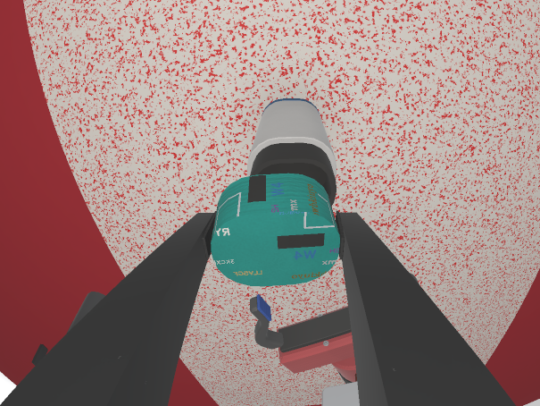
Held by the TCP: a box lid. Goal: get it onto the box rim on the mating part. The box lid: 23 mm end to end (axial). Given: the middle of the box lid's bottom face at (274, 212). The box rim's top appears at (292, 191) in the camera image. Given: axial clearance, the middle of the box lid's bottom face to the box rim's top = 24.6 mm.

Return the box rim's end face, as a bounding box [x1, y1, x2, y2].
[248, 158, 336, 221]

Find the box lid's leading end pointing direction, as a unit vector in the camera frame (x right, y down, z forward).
[-0.10, -0.67, 0.74]

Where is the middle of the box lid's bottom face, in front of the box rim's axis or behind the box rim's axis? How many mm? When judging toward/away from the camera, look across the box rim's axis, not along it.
3.4 mm in front

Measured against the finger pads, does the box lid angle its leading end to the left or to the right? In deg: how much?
5.6 deg left

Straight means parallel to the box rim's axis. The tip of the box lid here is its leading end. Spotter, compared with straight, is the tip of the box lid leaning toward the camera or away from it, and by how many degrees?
Toward the camera, 6.2°

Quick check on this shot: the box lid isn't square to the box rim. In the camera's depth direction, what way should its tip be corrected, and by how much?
Away from the camera, 6.2°

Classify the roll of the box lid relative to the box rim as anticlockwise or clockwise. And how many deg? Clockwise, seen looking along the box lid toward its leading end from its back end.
0.0 deg
